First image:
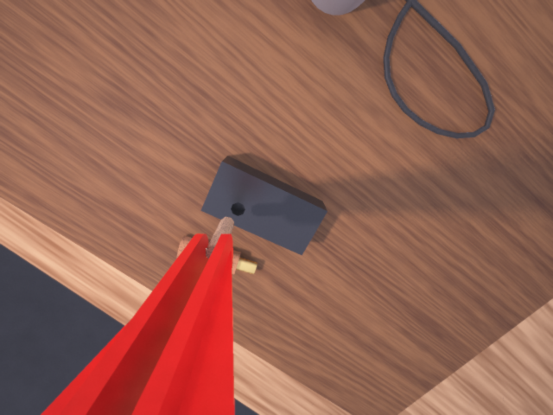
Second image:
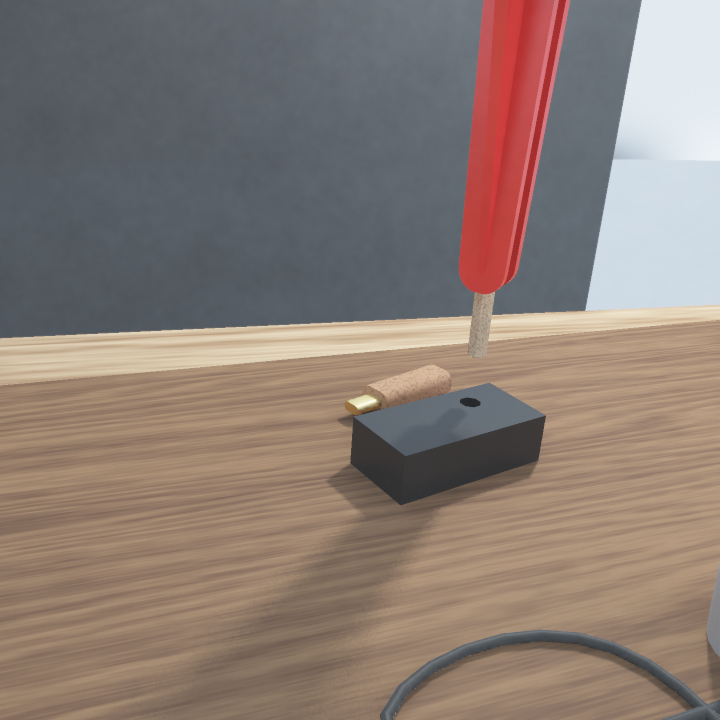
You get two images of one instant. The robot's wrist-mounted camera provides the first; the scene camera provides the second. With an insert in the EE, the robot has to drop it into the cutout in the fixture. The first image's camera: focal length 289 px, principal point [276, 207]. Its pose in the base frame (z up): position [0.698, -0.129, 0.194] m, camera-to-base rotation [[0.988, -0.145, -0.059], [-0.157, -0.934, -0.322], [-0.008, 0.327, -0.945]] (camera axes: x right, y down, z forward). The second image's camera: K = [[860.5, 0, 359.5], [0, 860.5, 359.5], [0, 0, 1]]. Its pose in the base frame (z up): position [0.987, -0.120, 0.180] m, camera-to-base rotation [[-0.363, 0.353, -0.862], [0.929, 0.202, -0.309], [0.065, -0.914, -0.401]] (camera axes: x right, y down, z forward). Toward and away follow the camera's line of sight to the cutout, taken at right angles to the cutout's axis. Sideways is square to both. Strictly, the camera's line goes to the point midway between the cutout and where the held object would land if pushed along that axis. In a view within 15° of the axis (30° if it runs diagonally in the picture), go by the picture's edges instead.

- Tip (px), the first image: [227, 223]
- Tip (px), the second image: [476, 354]
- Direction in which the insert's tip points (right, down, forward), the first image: [0.01, -0.33, 0.95]
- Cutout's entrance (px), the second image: [470, 402]
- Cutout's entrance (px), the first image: [238, 209]
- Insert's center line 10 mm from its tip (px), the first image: [224, 230]

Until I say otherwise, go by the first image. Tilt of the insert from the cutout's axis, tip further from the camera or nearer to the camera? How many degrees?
0°
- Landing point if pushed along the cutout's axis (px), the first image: [232, 210]
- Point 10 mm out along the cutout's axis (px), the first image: [235, 214]
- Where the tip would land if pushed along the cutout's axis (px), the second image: [470, 398]
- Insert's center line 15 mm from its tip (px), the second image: [481, 320]
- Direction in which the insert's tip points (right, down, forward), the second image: [-0.07, 0.91, 0.40]

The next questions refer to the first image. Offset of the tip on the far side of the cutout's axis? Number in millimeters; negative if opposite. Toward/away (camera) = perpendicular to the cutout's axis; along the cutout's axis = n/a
2

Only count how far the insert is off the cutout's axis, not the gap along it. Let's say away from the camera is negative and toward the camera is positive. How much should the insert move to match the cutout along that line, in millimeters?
+2 mm

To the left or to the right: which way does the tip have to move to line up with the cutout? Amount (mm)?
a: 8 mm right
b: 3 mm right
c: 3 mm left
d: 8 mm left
b
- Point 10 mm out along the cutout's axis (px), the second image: [473, 380]

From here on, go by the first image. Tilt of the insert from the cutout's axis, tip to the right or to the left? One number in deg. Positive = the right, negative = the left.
0
